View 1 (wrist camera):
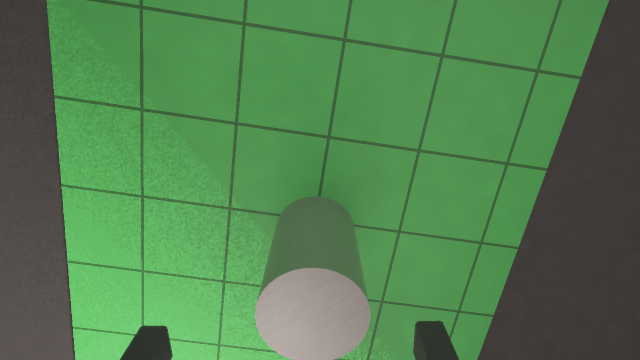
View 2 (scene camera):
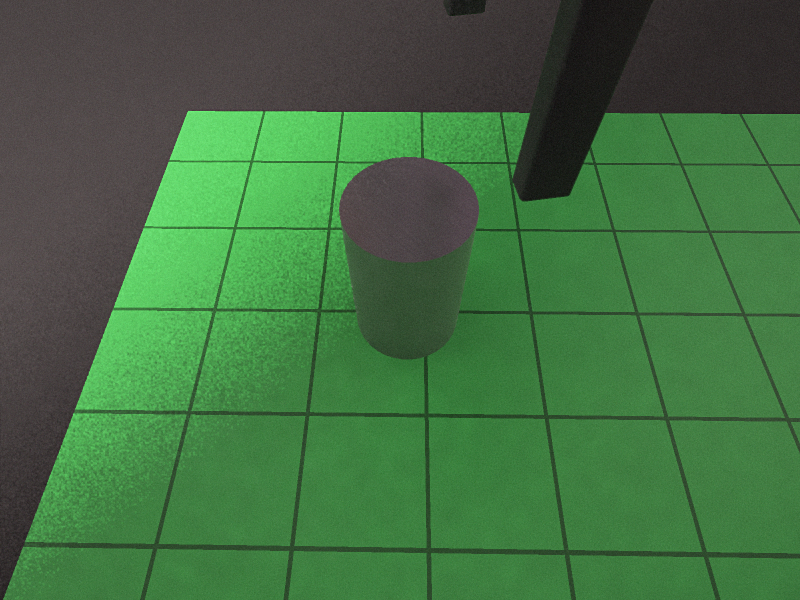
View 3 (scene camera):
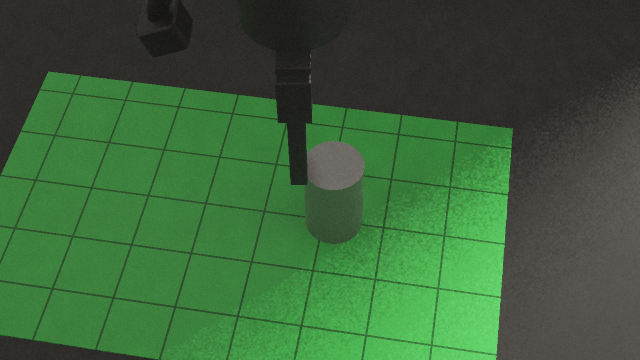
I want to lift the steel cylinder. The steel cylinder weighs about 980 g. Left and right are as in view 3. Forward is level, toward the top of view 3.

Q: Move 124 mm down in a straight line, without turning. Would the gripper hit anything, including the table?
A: Yes.
